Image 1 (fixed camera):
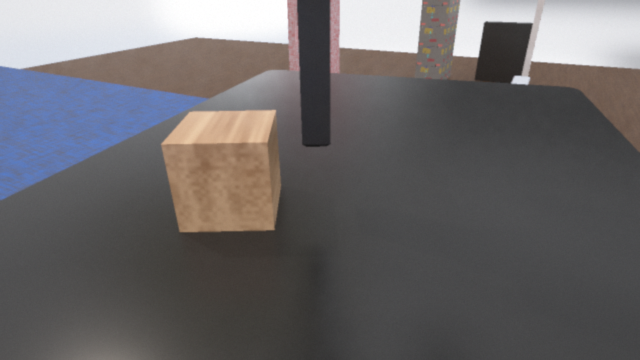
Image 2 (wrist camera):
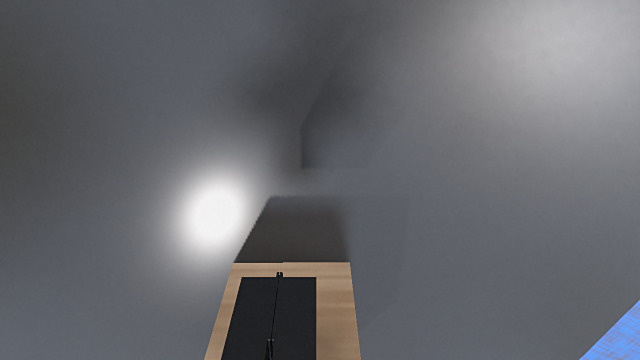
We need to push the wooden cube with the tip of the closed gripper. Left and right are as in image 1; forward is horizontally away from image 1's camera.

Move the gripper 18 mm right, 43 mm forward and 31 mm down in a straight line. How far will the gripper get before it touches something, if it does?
All the way
